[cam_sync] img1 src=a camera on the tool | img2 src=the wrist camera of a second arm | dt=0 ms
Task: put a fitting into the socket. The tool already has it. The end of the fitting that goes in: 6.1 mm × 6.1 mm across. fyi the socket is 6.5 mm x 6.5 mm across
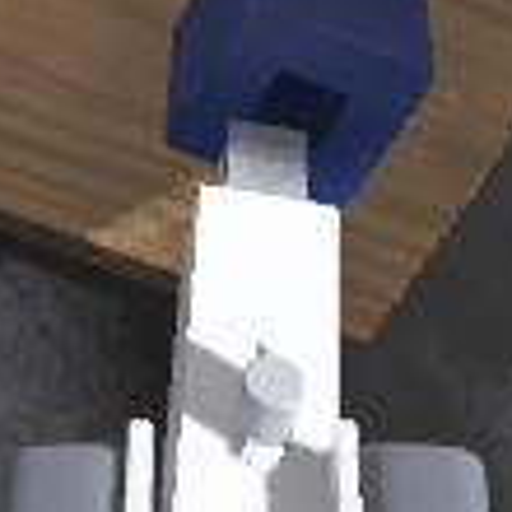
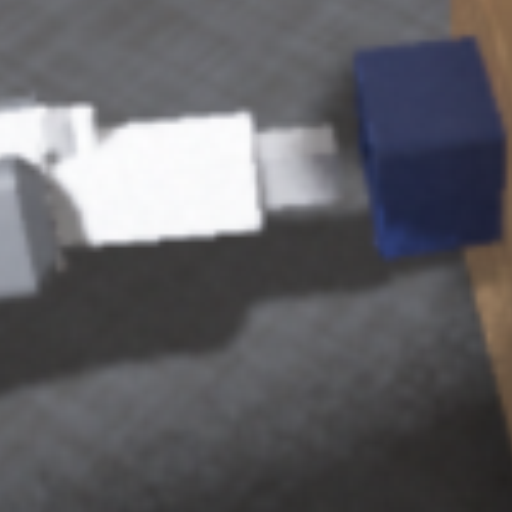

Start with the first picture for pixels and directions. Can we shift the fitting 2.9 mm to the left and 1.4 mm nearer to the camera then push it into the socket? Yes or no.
No. That move goes the wrong way. Twist the fitting 15° clockwise, as seen from its rear end. Shift the fitting 2.9 mm to the right and 1.4 mm nearer to the camera. Then slide it straight in.
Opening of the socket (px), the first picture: (298, 111)
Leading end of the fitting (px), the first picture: (261, 153)
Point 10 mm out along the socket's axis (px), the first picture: (299, 204)
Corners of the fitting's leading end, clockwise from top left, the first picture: (230, 117), (307, 130), (291, 189), (217, 176)
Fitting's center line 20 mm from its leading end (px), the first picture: (253, 357)
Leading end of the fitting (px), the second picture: (335, 162)
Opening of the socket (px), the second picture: (366, 155)
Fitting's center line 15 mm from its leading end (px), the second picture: (200, 175)
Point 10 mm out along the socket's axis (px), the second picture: (274, 166)
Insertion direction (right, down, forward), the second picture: [0.99, -0.12, 0.11]
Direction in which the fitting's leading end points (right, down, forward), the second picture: [0.99, -0.09, 0.09]
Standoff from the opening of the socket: 3.2 mm
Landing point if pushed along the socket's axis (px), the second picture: (365, 159)
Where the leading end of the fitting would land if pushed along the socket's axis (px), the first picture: (262, 124)
